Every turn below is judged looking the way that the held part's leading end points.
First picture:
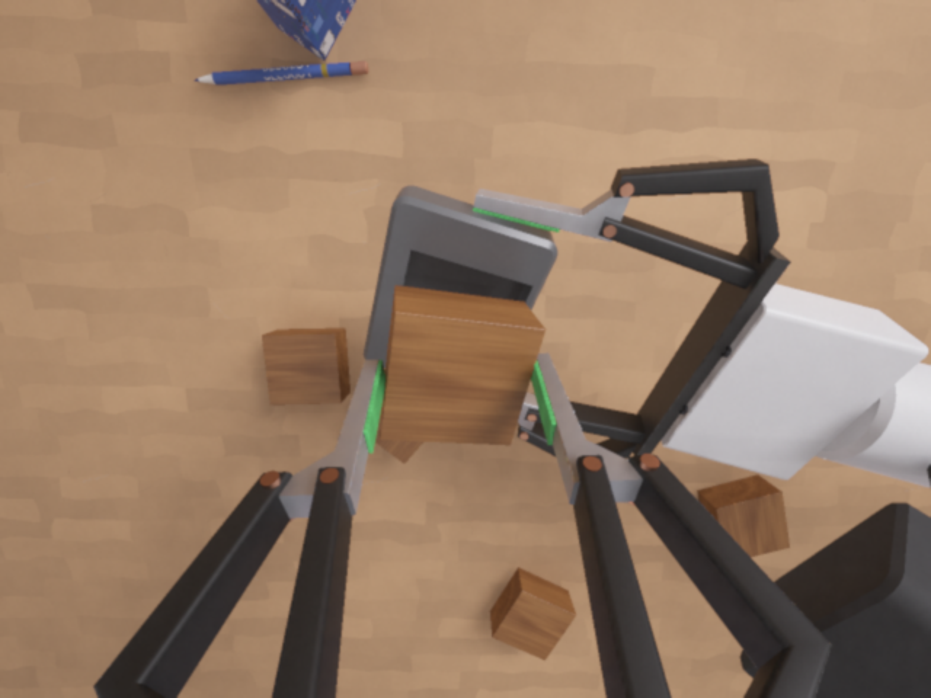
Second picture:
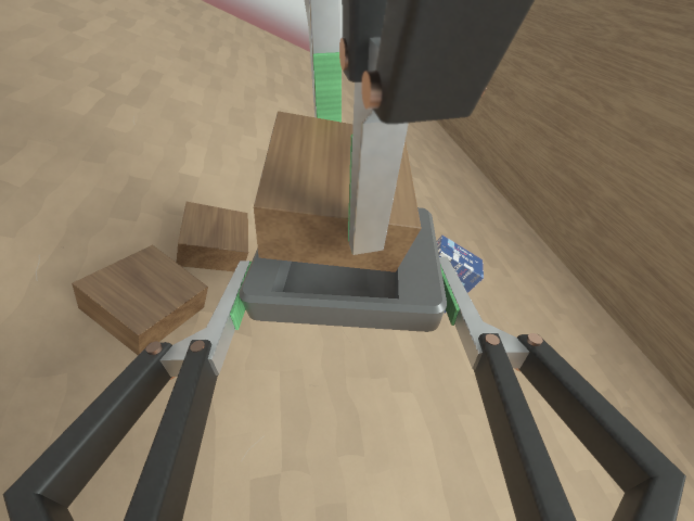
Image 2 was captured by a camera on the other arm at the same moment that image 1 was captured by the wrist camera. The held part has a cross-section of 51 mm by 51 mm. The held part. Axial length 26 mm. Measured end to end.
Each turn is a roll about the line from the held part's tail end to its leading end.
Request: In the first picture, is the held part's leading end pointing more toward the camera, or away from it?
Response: away

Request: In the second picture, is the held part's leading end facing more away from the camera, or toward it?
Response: away

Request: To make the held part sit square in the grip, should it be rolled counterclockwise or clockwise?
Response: counterclockwise
